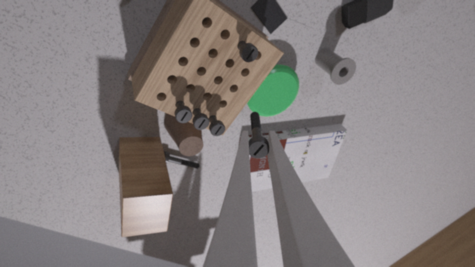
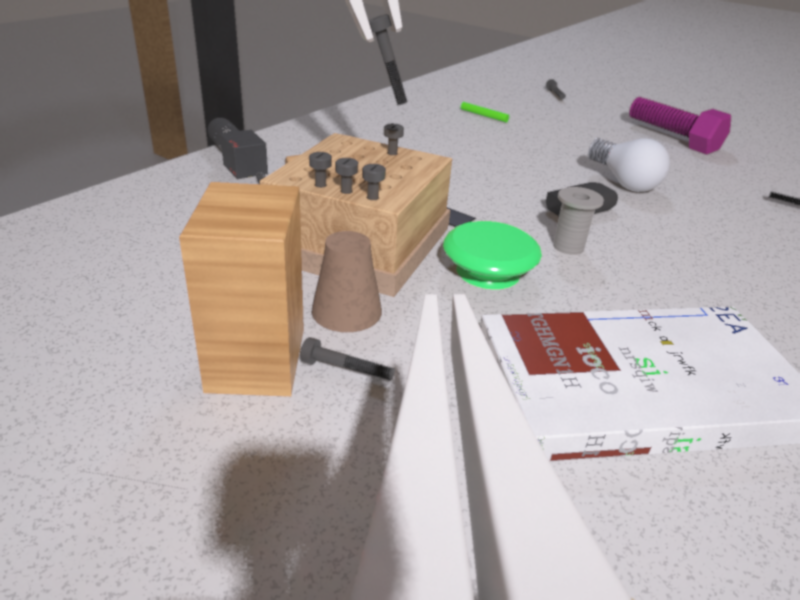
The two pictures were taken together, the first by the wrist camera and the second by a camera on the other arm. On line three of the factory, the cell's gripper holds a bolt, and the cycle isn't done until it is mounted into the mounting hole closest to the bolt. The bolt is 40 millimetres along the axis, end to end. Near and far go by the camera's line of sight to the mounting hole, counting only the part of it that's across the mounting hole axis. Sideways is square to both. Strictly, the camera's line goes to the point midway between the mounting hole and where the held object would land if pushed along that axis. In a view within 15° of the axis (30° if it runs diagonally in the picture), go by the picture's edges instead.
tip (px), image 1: [254, 115]
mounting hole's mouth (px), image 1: [233, 88]
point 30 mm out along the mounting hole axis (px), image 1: [248, 109]
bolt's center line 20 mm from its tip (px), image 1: [256, 130]
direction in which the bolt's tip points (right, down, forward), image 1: [0.00, -0.50, 0.87]
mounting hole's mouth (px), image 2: [396, 176]
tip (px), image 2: [402, 103]
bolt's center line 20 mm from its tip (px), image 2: [390, 62]
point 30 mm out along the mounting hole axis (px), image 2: [399, 120]
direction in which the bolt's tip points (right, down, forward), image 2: [0.29, 0.82, 0.50]
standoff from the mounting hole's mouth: 38.3 mm
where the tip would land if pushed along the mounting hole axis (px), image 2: [397, 176]
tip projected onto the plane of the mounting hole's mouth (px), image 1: [235, 87]

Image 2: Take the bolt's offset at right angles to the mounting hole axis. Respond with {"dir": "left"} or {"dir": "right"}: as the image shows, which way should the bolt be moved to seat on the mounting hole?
{"dir": "left"}

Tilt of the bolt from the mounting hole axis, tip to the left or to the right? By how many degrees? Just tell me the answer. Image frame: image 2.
right, 21°

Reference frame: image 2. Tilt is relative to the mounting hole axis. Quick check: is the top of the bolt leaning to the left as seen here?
Yes.

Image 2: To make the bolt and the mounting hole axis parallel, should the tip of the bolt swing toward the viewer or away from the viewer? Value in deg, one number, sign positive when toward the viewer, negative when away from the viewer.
-3
